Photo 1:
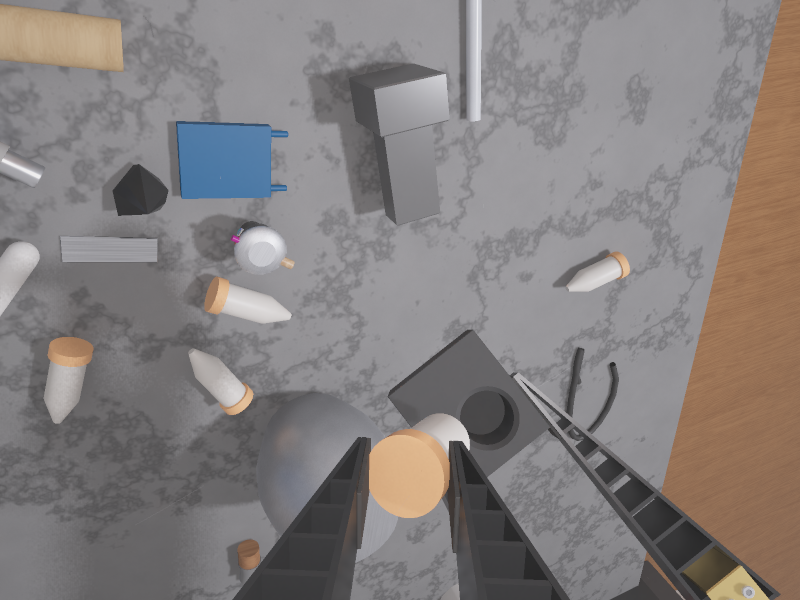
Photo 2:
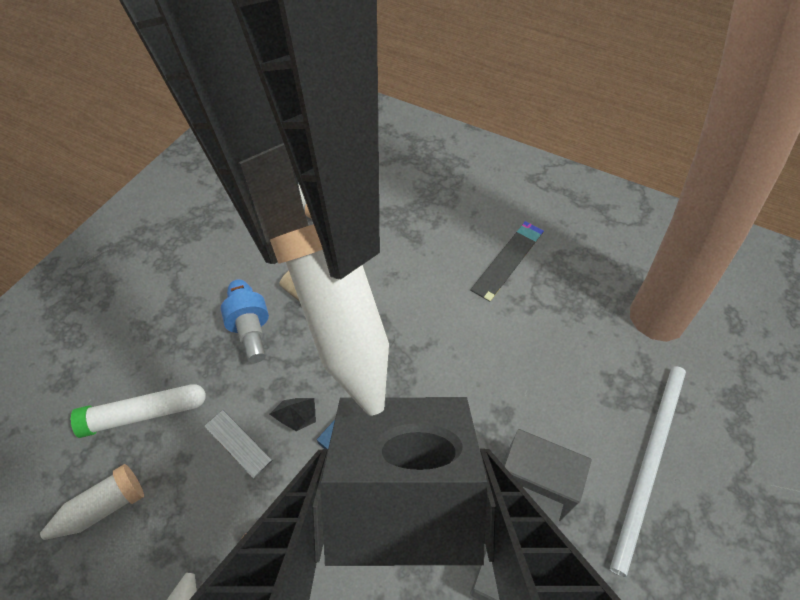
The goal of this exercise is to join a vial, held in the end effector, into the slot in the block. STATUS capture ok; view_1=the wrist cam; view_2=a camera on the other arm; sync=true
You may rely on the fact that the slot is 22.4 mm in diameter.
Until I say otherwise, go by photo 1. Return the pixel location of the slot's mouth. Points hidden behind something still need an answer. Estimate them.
[487, 418]
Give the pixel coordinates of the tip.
[455, 429]
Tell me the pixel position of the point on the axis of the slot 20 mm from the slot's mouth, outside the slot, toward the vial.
[494, 426]
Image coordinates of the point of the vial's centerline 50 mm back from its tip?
[414, 466]
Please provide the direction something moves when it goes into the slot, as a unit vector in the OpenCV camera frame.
[0.02, 0.06, 1.00]
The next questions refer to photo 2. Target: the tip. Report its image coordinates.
[375, 411]
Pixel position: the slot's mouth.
[418, 445]
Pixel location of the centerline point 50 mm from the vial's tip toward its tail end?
[322, 257]
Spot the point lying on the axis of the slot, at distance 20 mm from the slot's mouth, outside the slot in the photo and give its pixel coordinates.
[419, 384]
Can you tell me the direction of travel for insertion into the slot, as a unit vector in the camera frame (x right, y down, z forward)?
[0.01, 0.96, 0.29]
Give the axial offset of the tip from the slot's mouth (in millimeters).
8.1 mm
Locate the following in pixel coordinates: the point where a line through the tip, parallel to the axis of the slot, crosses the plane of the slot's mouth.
[376, 434]
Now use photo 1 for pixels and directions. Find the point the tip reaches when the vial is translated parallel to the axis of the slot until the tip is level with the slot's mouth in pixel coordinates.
[453, 426]
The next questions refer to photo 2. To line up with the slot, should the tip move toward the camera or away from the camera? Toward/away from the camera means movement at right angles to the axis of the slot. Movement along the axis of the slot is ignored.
toward
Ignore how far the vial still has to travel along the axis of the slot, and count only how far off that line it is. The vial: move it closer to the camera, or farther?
Closer
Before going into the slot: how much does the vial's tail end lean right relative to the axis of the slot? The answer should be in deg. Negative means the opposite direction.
-18
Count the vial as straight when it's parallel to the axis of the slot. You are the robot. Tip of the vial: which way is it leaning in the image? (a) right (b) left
a
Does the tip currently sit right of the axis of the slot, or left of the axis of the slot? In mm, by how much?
left, 13.0 mm
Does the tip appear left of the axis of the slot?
yes
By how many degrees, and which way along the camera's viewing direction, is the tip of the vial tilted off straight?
9° toward the camera
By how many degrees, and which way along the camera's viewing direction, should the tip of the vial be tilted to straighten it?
9° away from the camera
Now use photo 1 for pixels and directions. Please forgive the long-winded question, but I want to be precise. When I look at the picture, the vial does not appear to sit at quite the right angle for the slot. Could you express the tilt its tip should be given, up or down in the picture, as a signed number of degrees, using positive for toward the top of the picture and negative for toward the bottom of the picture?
-5°
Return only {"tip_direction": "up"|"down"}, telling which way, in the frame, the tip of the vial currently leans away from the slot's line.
{"tip_direction": "up"}
